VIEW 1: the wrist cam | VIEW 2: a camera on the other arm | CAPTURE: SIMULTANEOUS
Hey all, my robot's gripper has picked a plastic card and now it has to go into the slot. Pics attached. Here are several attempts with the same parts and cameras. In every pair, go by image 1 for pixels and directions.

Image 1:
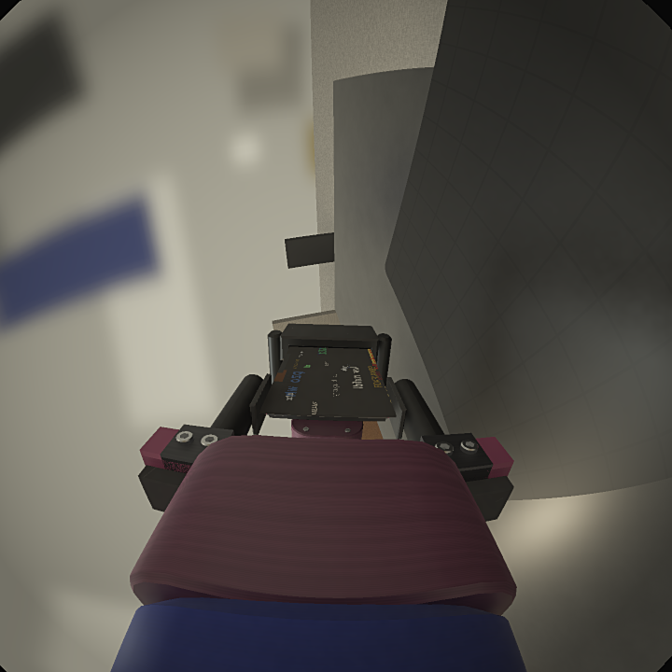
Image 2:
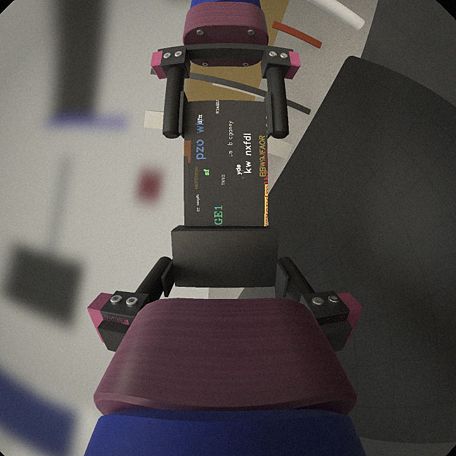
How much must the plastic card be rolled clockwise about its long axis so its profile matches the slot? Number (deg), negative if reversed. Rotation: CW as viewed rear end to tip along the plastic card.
0

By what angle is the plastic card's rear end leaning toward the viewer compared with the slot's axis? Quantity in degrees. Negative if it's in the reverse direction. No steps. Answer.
0

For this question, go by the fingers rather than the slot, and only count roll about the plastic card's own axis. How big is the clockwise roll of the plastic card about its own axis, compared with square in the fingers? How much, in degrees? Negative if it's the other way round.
0

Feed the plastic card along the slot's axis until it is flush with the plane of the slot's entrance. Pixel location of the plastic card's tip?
x=329, y=348

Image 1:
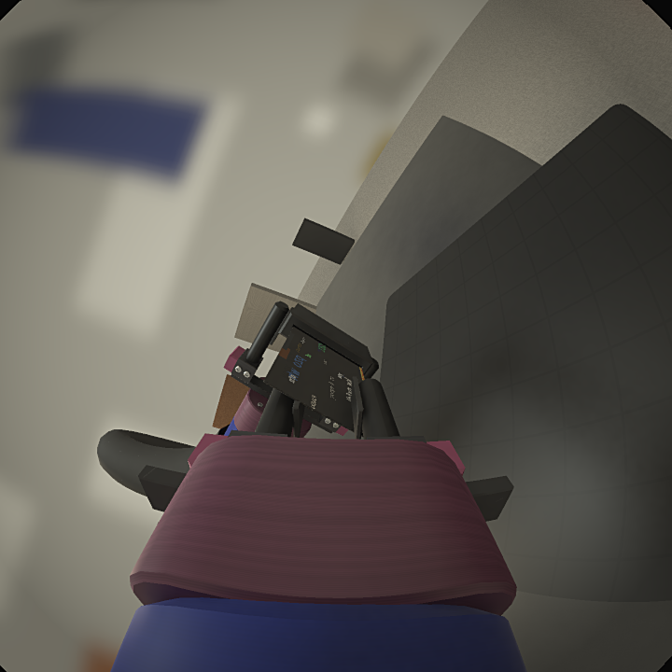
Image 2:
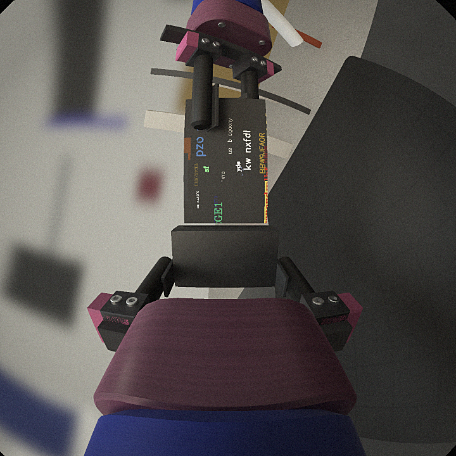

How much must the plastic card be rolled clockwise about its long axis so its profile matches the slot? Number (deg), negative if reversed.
0

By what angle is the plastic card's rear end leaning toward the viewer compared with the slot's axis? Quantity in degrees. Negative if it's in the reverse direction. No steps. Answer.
0

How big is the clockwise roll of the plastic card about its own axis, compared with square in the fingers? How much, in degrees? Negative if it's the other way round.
31

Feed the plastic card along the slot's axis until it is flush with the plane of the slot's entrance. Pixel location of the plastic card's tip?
x=327, y=347

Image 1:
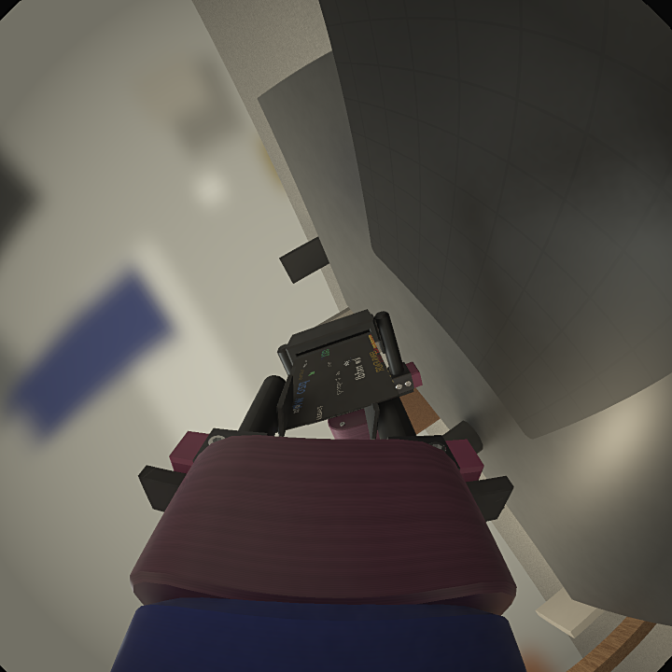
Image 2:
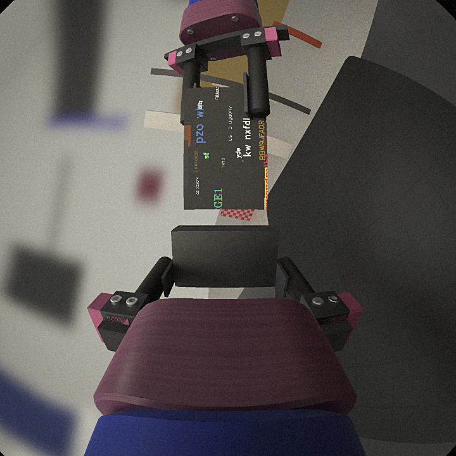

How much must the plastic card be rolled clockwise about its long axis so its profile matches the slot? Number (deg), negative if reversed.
0

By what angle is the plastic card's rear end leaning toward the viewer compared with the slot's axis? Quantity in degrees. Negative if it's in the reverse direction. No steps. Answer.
0

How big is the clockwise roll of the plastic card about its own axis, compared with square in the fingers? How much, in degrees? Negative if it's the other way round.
-21

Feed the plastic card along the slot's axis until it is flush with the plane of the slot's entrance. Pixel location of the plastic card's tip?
x=332, y=343
